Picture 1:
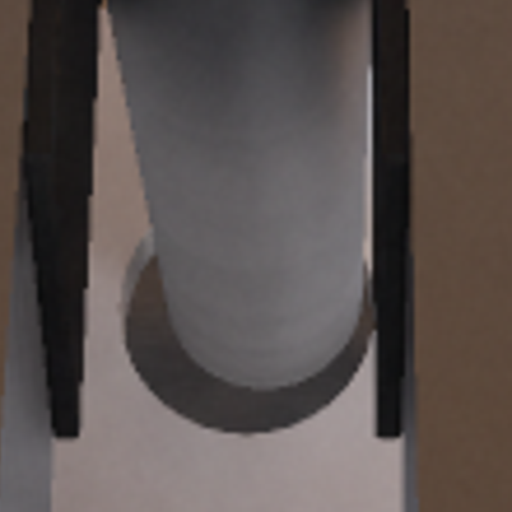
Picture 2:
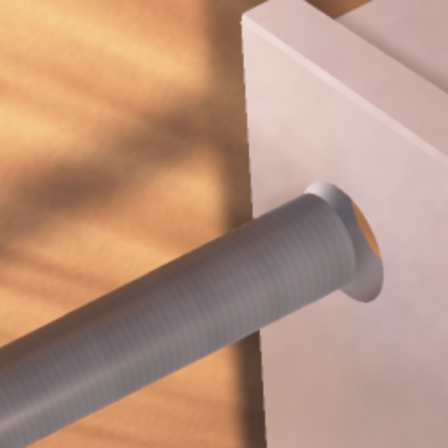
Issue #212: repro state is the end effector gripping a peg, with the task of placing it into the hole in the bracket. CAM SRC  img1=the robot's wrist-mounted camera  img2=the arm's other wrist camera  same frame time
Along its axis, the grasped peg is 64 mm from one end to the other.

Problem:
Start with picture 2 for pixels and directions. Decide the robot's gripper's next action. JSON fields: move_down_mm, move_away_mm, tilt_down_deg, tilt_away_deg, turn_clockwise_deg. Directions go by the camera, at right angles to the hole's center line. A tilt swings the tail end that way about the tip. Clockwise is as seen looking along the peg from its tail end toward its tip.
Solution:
{"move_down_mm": 0.8, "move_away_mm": 0.3, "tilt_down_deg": 0, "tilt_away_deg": 0, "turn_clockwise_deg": 0}
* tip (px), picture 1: (264, 291)
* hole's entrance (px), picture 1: (247, 307)
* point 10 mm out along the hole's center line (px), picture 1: (242, 252)
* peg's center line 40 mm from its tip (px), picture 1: (240, 11)
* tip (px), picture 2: (324, 239)
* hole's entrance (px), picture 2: (341, 242)
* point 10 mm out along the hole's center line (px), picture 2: (233, 296)
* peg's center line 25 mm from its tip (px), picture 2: (54, 376)
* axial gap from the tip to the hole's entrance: 1.3 mm
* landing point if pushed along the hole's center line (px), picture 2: (338, 232)
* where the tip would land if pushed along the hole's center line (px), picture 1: (264, 297)
